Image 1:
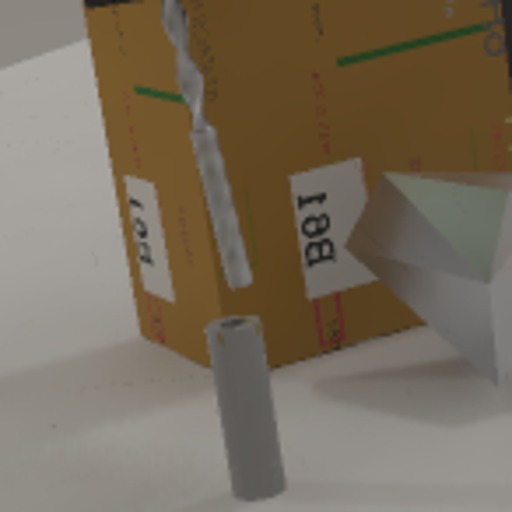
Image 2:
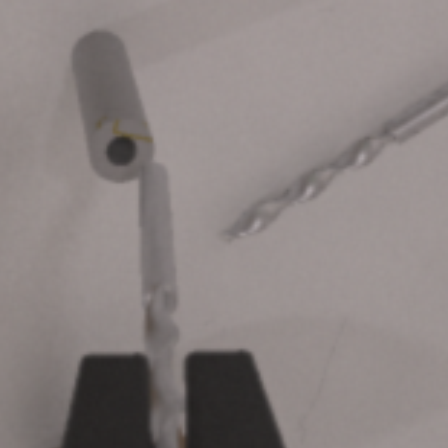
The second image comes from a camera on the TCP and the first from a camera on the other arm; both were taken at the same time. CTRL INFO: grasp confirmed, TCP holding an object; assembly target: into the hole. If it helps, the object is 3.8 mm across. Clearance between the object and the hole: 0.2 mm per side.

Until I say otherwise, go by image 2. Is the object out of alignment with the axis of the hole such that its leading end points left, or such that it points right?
right
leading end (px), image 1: (241, 285)
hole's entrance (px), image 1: (232, 323)
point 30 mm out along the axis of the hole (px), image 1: (201, 132)
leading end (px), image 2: (153, 174)
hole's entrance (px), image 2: (121, 151)
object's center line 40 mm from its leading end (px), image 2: (166, 414)
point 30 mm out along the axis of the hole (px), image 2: (158, 300)
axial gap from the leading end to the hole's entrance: 0.0063 m
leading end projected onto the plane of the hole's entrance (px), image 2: (145, 148)
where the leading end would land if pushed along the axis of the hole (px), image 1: (247, 325)

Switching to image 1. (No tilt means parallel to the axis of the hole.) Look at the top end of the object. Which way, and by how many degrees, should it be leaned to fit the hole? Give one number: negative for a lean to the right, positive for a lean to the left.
-5°

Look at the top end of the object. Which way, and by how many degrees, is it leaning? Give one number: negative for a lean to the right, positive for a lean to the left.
+5°

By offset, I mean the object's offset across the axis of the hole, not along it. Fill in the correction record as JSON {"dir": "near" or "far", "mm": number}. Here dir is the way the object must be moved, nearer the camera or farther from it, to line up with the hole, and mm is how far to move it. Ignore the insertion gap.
{"dir": "far", "mm": 2.2}

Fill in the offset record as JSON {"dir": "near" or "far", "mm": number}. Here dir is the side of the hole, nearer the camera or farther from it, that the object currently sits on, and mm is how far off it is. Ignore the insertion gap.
{"dir": "near", "mm": 2.2}
